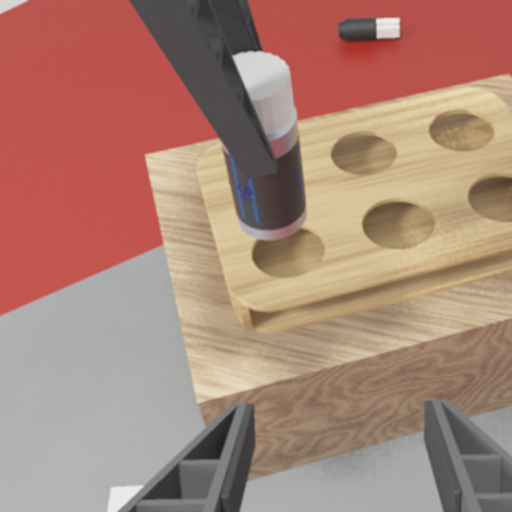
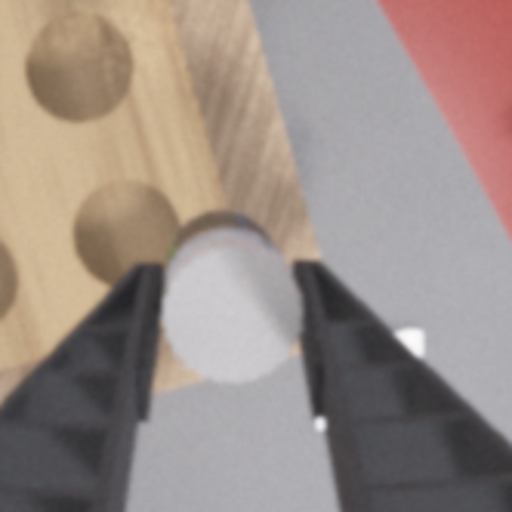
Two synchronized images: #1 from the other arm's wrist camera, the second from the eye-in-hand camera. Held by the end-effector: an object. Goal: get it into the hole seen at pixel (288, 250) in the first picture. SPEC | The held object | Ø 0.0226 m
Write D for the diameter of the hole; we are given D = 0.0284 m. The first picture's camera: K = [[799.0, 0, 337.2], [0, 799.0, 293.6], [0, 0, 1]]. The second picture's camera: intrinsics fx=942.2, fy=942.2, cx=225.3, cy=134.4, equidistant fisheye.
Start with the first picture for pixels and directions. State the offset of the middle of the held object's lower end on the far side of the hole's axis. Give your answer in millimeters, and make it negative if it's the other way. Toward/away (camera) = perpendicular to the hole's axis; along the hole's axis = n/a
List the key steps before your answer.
Leading end at (272, 218), hole at (288, 250)
Gap along the axis ≈ 41.3 mm
Pushed straight in, it lands at (285, 299)
Its miss has a component of 48.1 px towards the camera
Scale that way ≈ 2.01 px/mm
Offset = 48.1 / 2.01 = 23.9 mm
So: -23.9
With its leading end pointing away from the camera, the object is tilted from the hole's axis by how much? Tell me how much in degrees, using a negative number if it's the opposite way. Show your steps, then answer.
If it were straight, the object would be seen about 46° from end-on
It's seen about 44° from end-on
Its back end leans 46 - 44 = 2° towards the camera, so its leading end points away from the camera
So: 2
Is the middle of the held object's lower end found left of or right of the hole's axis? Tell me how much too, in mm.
left, 3.6 mm
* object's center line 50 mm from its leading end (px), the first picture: (252, 92)
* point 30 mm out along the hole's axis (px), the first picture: (280, 192)
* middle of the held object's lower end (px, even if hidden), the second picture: (220, 260)
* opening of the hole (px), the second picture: (126, 234)
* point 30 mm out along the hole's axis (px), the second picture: (112, 251)
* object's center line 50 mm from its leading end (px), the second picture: (231, 308)
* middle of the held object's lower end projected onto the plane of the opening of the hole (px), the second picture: (221, 235)
